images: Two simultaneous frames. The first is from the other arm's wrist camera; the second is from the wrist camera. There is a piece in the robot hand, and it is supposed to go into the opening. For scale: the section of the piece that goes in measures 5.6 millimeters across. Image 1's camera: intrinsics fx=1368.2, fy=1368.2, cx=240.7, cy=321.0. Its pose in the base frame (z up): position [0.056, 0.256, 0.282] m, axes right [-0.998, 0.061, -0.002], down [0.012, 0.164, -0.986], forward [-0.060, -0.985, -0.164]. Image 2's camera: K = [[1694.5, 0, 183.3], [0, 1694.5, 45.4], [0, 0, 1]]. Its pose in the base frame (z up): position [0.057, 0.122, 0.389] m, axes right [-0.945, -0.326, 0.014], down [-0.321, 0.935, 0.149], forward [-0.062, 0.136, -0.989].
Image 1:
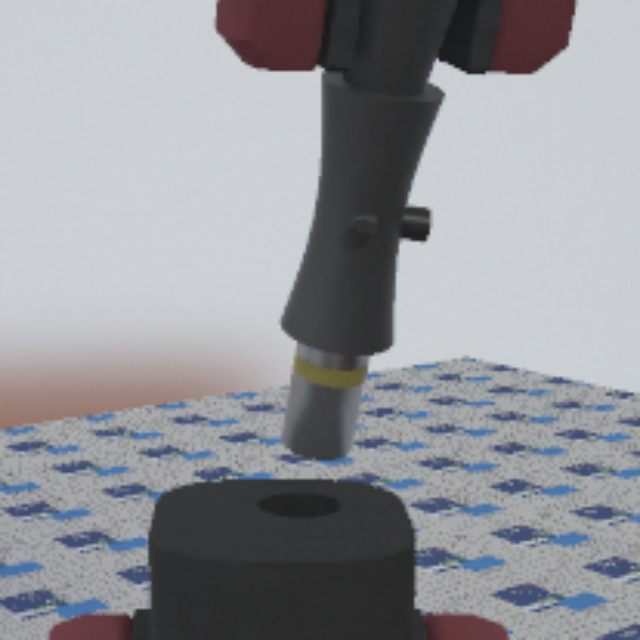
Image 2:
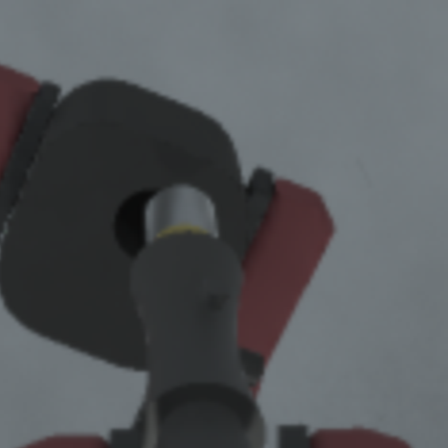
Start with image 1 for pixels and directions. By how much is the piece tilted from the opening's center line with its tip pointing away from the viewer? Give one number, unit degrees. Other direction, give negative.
14
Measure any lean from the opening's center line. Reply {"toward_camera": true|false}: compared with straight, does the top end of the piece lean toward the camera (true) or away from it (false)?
{"toward_camera": true}
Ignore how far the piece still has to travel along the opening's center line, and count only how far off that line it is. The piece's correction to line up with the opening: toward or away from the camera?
Toward
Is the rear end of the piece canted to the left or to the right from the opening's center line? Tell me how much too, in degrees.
Right, 9°
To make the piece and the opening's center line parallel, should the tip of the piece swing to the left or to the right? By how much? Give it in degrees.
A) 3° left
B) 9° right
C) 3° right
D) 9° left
B
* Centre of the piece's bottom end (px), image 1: (316, 443)
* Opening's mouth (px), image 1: (300, 504)
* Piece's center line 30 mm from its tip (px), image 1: (387, 62)
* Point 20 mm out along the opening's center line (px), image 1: (302, 242)
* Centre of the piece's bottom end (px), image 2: (180, 214)
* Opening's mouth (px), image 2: (151, 226)
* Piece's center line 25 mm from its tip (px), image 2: (198, 403)
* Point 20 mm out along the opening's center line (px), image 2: (150, 297)
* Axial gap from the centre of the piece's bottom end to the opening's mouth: 4.1 mm
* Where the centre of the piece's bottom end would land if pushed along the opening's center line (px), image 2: (179, 201)
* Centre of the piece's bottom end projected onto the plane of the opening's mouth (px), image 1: (315, 494)
